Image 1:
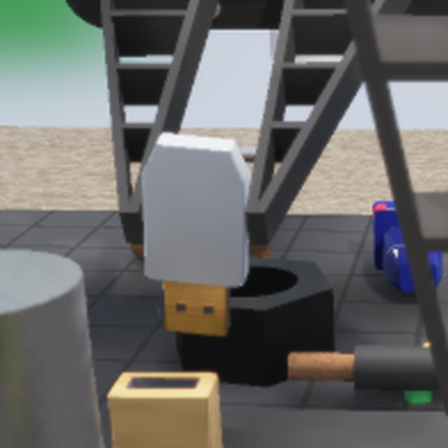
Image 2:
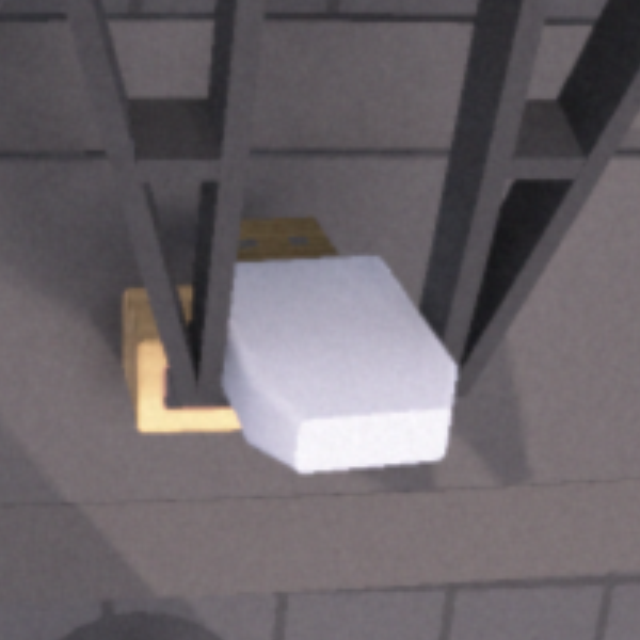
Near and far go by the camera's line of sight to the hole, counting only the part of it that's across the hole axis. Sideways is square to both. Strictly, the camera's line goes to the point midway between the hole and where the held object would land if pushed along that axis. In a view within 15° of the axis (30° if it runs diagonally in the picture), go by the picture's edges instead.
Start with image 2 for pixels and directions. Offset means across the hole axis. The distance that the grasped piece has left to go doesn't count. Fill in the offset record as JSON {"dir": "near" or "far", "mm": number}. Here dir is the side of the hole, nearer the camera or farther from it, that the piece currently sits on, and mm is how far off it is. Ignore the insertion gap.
{"dir": "near", "mm": 15.1}
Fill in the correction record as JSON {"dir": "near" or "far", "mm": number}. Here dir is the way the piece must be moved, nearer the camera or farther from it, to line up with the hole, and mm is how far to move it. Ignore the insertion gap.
{"dir": "far", "mm": 15.1}
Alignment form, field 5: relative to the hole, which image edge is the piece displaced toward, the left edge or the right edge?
Right edge
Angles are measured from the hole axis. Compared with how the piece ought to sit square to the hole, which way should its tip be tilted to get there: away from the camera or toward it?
Away from the camera
